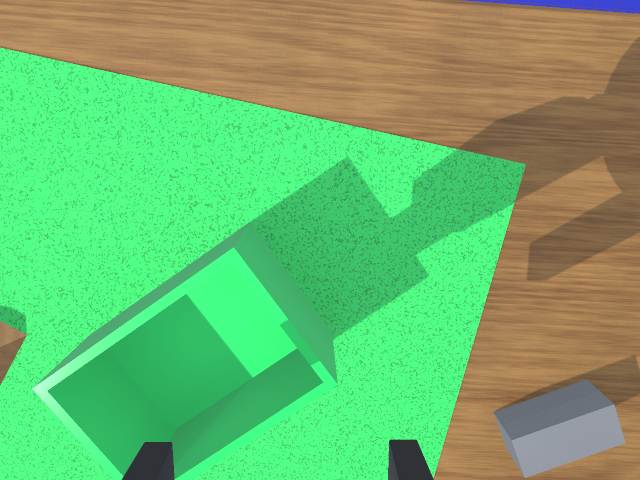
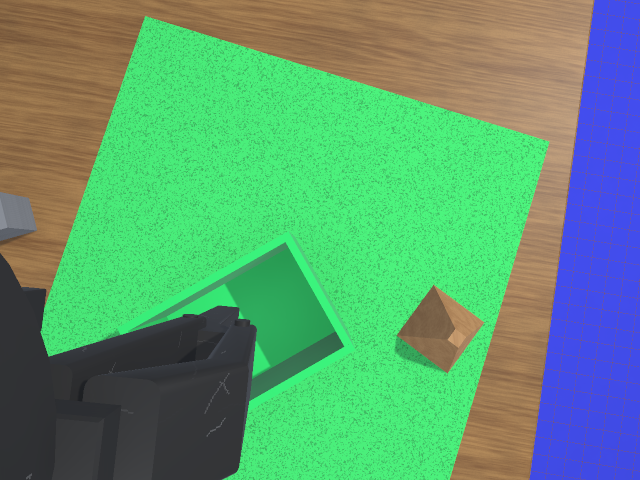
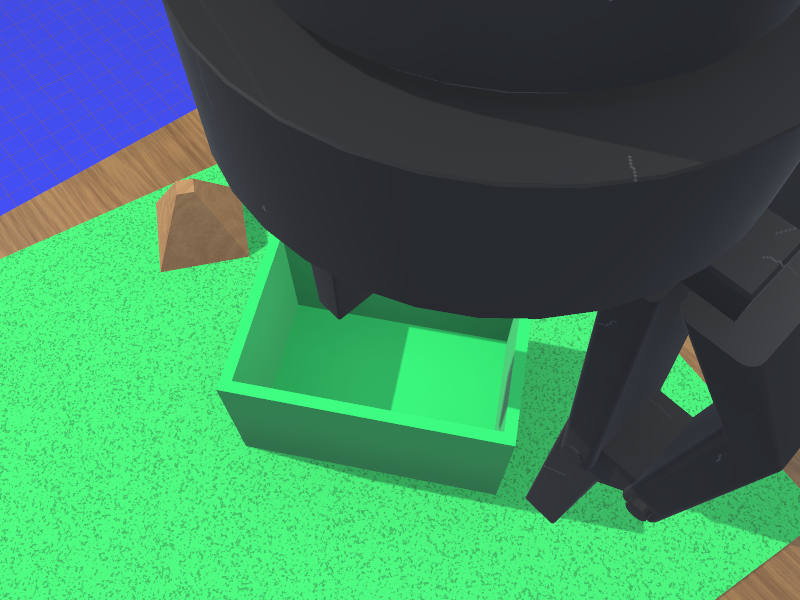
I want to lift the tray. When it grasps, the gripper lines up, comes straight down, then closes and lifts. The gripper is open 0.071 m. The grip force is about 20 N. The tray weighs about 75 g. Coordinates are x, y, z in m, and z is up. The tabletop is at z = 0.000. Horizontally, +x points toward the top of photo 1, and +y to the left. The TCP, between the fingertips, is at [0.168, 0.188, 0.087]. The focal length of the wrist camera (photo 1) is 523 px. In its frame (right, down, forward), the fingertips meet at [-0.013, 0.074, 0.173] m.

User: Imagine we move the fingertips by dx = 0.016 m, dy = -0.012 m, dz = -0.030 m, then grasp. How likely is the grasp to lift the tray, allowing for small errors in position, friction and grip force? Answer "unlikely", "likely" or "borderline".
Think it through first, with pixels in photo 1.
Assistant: Open fingertips: [222, 379] and [409, 378]
Their height above the table: 0.057 m
Way in: clear.
Between the pads: nothing. They close 0.003 m short of it.
Answer: unlikely

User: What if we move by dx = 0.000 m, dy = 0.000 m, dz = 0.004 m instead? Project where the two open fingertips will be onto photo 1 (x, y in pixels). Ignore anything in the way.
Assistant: [170, 474] and [390, 472]

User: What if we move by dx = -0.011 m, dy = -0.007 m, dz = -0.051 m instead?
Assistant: [222, 413] and [387, 412]

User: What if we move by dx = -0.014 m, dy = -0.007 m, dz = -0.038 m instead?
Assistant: [215, 436] and [390, 435]
